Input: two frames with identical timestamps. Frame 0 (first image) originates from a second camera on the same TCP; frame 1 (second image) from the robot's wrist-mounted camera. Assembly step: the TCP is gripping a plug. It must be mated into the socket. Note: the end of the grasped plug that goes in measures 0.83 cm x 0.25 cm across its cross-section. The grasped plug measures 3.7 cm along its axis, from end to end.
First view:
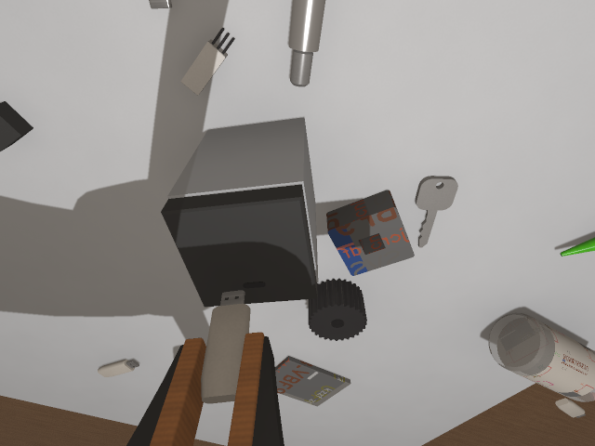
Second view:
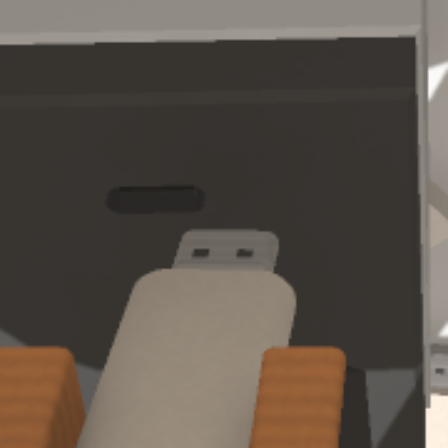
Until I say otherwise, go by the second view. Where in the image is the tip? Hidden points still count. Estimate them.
(230, 240)

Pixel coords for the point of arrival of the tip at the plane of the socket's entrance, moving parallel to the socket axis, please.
(236, 208)

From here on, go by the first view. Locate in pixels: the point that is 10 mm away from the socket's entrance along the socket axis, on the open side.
(250, 306)

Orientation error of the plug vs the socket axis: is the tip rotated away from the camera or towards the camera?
Towards

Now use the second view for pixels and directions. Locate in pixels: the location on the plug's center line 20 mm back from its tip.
(182, 411)

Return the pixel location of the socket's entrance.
(155, 199)

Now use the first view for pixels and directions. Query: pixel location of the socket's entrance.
(254, 285)

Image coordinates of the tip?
(233, 292)

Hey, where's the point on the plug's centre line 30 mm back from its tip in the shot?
(223, 375)

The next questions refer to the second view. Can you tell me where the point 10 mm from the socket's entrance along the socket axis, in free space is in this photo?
(136, 281)

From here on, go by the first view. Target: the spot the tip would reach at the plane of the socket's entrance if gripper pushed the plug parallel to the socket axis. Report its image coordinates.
(235, 284)

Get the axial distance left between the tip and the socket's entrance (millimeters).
4.1 mm

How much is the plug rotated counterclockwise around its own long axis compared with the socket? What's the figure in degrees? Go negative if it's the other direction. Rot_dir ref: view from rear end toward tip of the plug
0
